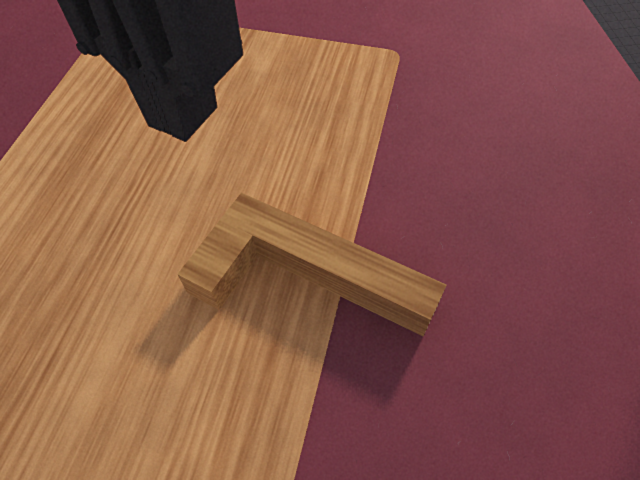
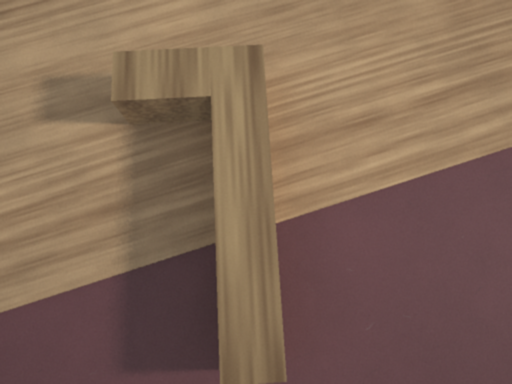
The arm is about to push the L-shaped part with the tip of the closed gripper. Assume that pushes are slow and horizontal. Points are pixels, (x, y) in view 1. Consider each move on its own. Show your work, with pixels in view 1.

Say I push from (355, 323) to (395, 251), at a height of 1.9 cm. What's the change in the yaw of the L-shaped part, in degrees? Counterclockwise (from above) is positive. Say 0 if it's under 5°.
Center of mass: (302, 262)
Looking along the push, its line passes 5.6 cm right of the center of mass.
Pushing on the right turns it counterclockwise.
Answer: 31

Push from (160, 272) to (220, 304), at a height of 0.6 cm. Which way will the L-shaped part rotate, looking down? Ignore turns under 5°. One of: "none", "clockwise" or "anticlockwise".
Center of mass: (302, 262)
Looking along the push, its line passes 5.4 cm right of the center of mass.
Pushing on the right turns it counterclockwise.
Answer: anticlockwise

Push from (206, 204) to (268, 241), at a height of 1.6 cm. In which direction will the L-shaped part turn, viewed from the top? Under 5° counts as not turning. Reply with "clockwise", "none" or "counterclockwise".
Center of mass: (302, 262)
Looking along the push, its line passes 0.1 cm right of the center of mass.
That leaves almost no lever to turn it.
Answer: none

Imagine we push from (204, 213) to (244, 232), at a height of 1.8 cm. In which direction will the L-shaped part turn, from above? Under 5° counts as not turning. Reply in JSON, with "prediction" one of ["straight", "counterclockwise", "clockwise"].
Center of mass: (302, 262)
The line of the push goes through the center of mass.
That leaves almost no lever to turn it.
Answer: {"prediction": "straight"}

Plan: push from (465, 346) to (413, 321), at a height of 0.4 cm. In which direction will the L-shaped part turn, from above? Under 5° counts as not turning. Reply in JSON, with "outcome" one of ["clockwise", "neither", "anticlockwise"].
Center of mass: (302, 262)
The line of the push goes through the center of mass.
That leaves almost no lever to turn it.
Answer: {"outcome": "neither"}

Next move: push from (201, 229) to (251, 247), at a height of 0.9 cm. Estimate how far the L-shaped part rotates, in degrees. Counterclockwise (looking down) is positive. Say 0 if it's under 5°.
Center of mass: (302, 262)
Looking along the push, its line passes 0.1 cm left of the center of mass.
That leaves almost no lever to turn it.
Answer: 0

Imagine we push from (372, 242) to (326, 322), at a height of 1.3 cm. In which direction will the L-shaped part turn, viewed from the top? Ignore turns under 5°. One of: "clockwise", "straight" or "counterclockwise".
Center of mass: (302, 262)
Looking along the push, its line passes 3.7 cm left of the center of mass.
Pushing on the left turns it clockwise.
Answer: clockwise

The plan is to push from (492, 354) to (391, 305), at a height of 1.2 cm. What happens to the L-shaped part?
Center of mass: (302, 262)
The line of the push goes through the center of mass.
That leaves almost no lever to turn it.
Answer: It slides along with almost no turn.
